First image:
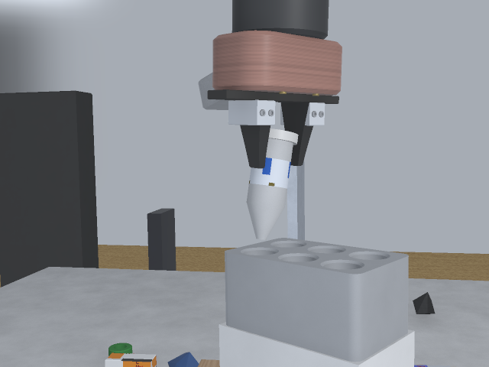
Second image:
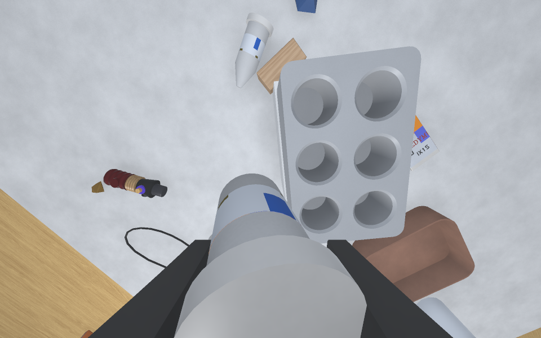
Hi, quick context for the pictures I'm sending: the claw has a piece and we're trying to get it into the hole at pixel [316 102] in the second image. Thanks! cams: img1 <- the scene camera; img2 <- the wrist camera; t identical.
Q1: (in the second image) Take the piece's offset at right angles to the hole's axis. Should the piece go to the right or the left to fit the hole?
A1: It should go to the right.
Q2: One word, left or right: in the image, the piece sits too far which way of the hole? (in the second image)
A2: left
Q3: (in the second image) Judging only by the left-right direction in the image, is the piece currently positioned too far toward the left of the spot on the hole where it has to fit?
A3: Yes
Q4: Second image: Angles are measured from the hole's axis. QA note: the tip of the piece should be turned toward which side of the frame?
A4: Right
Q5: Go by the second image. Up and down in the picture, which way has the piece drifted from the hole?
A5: Down
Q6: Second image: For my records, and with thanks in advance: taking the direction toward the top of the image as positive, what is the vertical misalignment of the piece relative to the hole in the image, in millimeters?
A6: -47 mm
